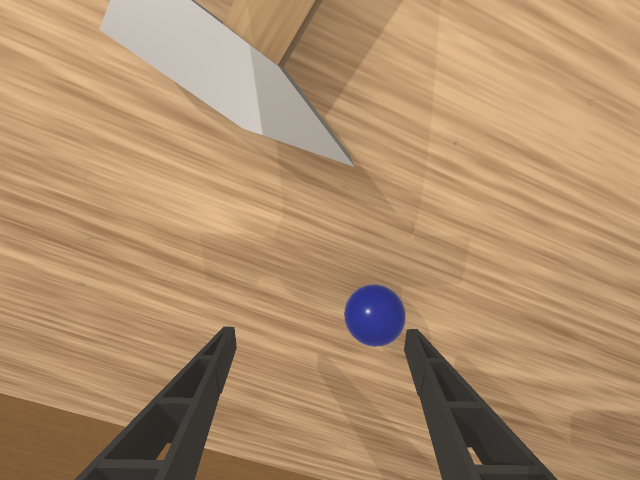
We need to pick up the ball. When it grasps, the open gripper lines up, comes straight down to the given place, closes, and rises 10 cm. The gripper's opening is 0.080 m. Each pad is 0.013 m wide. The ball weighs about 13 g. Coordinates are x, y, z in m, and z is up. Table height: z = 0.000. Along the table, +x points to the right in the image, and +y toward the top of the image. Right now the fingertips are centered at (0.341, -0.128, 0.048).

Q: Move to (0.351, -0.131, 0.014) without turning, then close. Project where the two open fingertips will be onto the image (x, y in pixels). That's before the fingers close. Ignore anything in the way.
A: (268, 302) and (409, 304)

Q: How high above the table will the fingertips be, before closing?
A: 0.014 m

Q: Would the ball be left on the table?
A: No.

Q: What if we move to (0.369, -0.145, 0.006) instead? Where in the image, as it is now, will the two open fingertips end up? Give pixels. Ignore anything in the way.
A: (301, 314) and (434, 316)

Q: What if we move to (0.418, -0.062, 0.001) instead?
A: (393, 176) and (548, 178)

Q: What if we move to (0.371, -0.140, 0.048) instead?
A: (299, 357) and (464, 360)

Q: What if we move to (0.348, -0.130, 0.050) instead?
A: (250, 344) and (421, 346)
